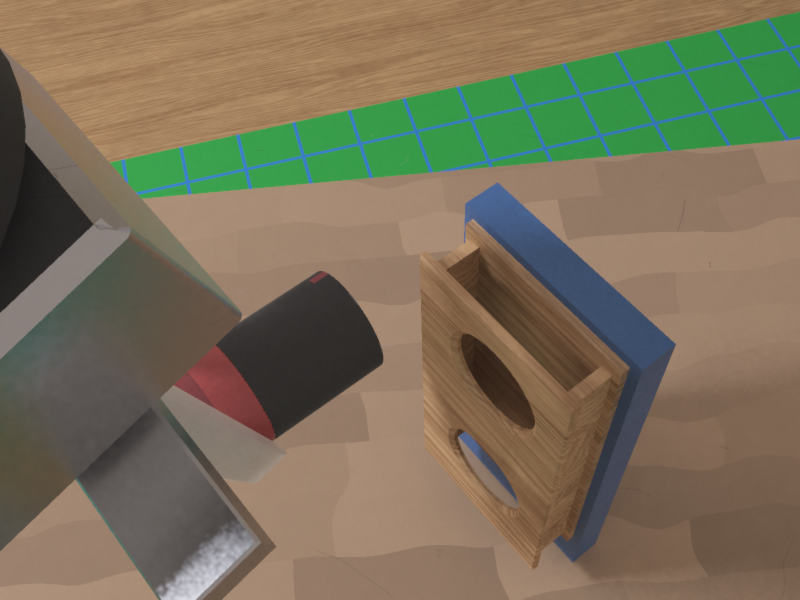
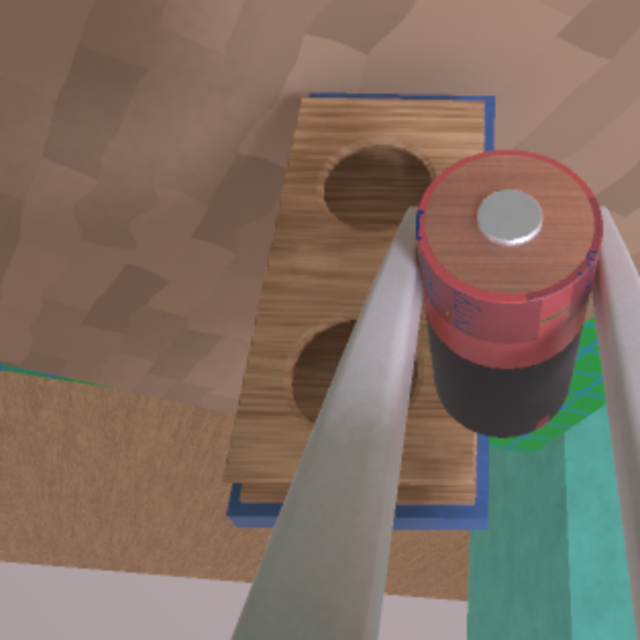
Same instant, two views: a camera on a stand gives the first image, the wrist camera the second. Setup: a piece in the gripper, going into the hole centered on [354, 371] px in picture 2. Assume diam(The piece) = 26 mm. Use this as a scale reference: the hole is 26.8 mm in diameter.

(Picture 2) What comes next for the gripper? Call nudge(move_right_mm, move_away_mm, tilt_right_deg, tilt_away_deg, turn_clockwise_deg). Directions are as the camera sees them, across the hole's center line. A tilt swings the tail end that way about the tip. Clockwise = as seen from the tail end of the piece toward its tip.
nudge(-29.0, 13.1, 0, 0, 0)
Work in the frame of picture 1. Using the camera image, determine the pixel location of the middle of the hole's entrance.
(491,385)
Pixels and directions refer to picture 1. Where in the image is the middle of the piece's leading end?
(350,318)
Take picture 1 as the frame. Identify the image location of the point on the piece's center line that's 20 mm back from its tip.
(278,366)
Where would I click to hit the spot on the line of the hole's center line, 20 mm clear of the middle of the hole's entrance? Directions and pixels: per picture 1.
(423,436)
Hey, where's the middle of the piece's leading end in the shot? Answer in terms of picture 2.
(502,372)
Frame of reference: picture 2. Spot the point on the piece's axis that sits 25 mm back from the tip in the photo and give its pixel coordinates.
(505,308)
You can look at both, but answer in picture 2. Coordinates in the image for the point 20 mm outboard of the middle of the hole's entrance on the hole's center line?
(340,327)
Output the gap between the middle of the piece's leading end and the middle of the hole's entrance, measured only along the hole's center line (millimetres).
16
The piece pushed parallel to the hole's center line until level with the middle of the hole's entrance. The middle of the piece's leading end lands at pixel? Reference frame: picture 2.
(501,405)
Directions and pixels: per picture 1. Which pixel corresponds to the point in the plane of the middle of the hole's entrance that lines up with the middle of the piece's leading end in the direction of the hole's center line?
(406,280)
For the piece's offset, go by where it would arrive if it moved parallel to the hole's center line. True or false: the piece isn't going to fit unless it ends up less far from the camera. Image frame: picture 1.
True
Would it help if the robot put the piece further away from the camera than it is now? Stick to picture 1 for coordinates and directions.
No
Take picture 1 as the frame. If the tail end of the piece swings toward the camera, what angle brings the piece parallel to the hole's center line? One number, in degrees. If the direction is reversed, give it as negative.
0
